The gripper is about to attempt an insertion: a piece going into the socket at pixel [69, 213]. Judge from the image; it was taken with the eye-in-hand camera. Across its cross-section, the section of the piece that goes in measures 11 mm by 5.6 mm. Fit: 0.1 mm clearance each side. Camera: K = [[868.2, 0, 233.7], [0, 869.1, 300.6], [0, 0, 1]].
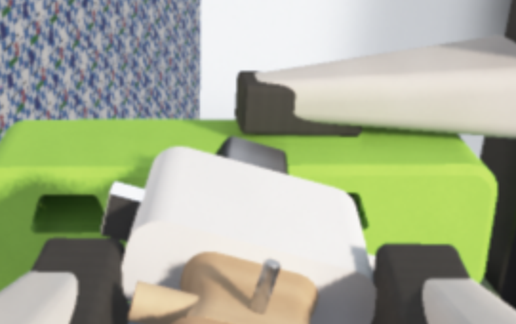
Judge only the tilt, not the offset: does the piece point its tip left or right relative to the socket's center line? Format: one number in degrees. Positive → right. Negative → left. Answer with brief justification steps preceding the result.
Tip at (251, 162)
30 mm back along its center line: (249, 268)
If it were straight, that would be at (269, 270)
The difference has a component of 19.6 px left
At about 10.44 px/mm, that's 19.6 / 10.44 = 1.9 mm
Its rear end leans asin(1.9 / 30) = 4° that way, so its tip points right
Final answer: 4

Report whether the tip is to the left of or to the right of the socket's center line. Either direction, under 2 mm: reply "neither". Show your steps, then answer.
Tip at (251, 162), socket at (69, 213)
Gap along the axis ≈ 8.1 mm
Pushed straight in, it lands at (248, 141)
Its miss has a component of 169.6 px right
Scale that way ≈ 7.4 px/mm
Offset = 169.6 / 7.4 = 22.9 mm
Final answer: Right

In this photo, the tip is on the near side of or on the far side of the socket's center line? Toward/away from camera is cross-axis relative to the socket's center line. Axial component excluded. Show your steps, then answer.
Tip at (251, 162), socket at (69, 213)
Gap along the axis ≈ 8.1 mm
Pushed straight in, it lands at (248, 141)
Its miss has a component of 93.1 px to the near side
Scale that way ≈ 6.94 px/mm
Offset = 93.1 / 6.94 = 13.4 mm
Final answer: Near side

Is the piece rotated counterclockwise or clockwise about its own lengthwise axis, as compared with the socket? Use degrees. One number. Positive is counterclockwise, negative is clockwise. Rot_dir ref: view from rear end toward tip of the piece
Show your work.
Across its tip, its midline runs from (212, 151) to (290, 173)
Matched to the socket, that would run from (210, 162) to (292, 163)
So it's rolled about 15° clockwise
Final answer: -15
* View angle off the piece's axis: 19 degrees
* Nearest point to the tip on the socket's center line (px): (61, 238)
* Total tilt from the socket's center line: 4 degrees
